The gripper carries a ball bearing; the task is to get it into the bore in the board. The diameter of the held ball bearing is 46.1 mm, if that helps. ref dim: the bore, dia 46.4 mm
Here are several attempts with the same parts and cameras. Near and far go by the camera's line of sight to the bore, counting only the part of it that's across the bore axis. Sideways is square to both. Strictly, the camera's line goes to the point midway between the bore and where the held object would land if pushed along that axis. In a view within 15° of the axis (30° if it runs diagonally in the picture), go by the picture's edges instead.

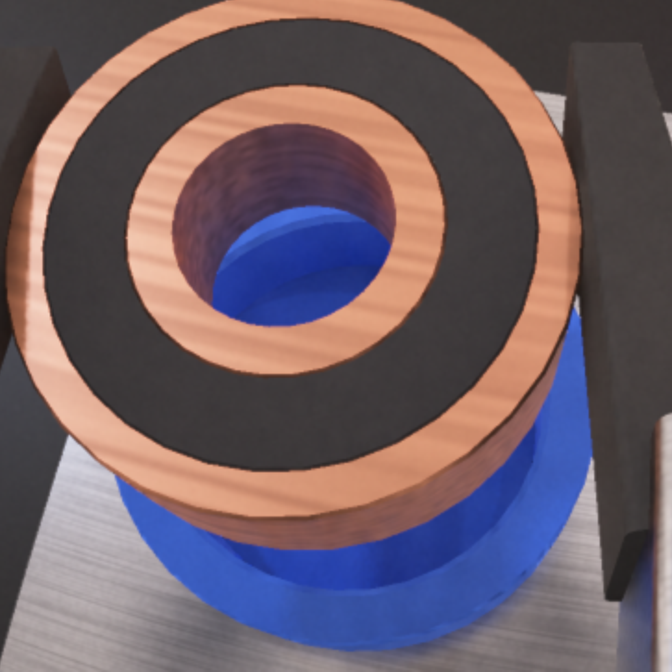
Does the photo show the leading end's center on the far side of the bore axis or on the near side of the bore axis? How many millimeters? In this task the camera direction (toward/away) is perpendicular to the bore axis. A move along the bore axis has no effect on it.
0 mm

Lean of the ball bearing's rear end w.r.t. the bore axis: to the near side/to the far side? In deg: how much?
0°

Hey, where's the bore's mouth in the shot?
(345, 394)

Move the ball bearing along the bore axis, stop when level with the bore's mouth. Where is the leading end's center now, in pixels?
(345, 393)

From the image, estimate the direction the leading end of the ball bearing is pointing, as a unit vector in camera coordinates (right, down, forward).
[0.00, 0.53, 0.85]

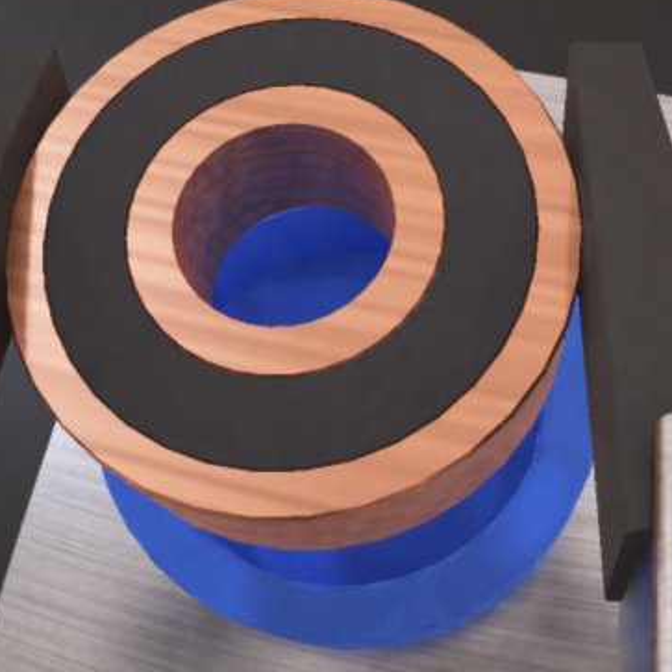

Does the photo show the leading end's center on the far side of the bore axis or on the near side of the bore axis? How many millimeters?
0 mm

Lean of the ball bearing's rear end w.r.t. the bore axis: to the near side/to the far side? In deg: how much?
0°

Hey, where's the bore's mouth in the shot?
(340, 381)

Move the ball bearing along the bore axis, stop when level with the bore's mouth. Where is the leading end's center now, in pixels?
(340, 381)

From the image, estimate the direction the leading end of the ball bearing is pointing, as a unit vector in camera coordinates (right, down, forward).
[0.00, 0.53, 0.85]

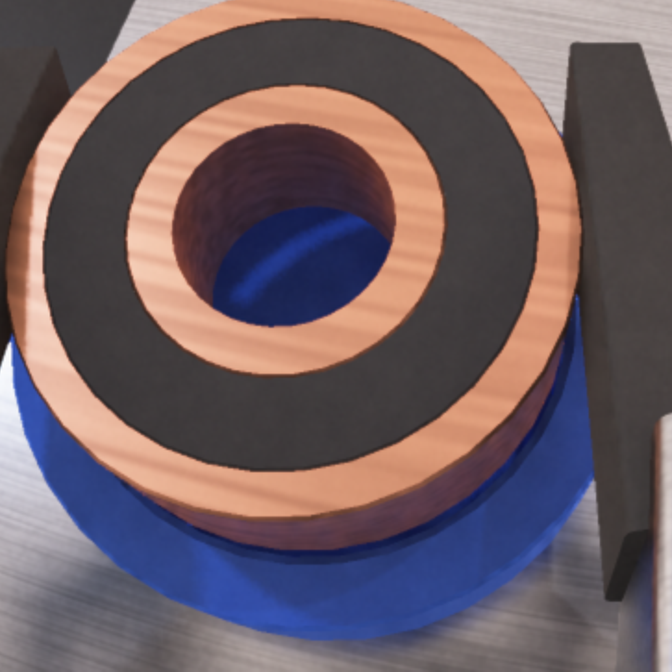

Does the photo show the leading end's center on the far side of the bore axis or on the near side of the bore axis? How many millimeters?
0 mm

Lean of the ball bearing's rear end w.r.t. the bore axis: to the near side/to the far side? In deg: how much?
0°

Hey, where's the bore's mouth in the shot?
(311, 301)

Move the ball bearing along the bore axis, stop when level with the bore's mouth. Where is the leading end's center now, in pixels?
(310, 300)

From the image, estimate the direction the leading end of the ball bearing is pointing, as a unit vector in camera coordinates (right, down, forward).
[0.00, 0.53, 0.85]

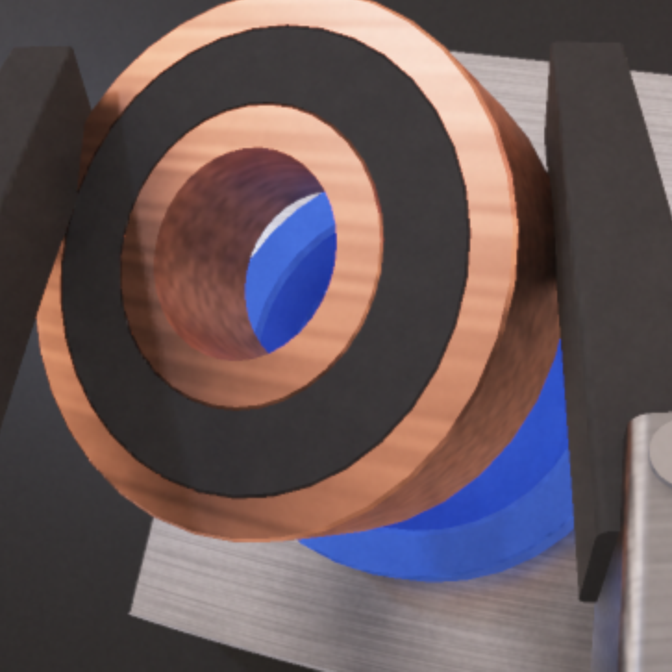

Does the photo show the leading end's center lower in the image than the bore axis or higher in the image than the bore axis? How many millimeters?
Lower, 4 mm

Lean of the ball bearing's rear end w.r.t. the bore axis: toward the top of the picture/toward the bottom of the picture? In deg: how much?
Down, 8°

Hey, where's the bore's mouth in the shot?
(419, 359)

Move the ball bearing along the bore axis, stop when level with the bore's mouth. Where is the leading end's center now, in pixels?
(410, 388)

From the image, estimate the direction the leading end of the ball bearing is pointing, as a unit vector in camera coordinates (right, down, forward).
[0.35, 0.31, 0.89]

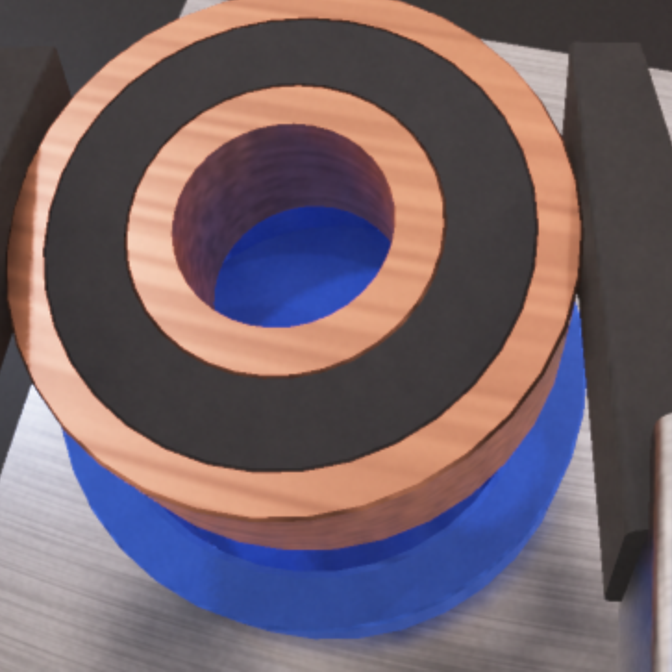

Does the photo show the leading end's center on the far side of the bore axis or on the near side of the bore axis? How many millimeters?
Near side, 2 mm

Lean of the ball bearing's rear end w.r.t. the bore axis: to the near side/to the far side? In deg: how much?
0°

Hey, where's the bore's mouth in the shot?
(313, 358)

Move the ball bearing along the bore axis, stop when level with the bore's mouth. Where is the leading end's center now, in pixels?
(336, 365)

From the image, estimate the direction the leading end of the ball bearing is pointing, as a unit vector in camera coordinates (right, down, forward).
[0.01, 0.53, 0.85]

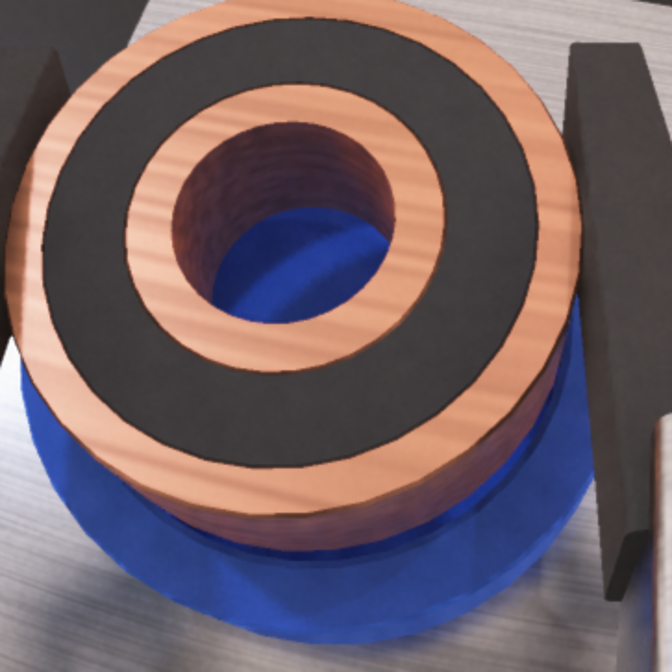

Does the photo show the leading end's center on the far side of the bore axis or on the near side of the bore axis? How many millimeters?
0 mm

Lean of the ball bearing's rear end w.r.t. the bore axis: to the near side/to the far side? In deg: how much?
0°

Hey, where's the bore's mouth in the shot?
(314, 312)

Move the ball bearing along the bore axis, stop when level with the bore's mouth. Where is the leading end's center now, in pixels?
(314, 312)

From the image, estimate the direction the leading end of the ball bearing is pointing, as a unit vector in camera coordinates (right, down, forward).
[0.00, 0.55, 0.84]

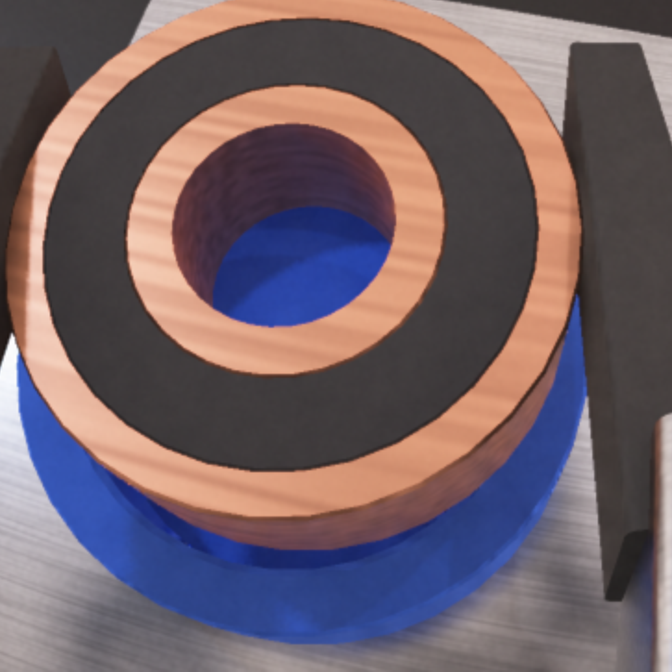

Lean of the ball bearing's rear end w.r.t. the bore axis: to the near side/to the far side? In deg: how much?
0°

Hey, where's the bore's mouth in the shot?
(290, 336)

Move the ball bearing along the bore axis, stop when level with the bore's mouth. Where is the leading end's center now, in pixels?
(323, 335)

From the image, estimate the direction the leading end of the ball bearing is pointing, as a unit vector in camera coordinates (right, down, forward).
[0.00, 0.53, 0.85]

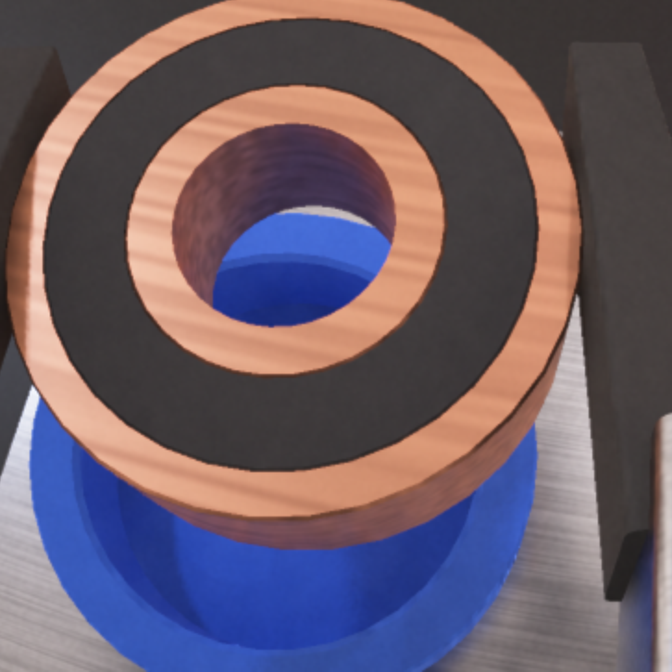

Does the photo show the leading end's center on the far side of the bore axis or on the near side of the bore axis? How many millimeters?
Far side, 2 mm

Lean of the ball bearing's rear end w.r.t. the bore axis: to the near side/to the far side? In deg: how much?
0°

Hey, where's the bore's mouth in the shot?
(271, 445)

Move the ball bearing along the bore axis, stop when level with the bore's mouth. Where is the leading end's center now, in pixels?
(342, 384)

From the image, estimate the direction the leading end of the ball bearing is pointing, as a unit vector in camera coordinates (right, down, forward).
[0.00, 0.53, 0.85]
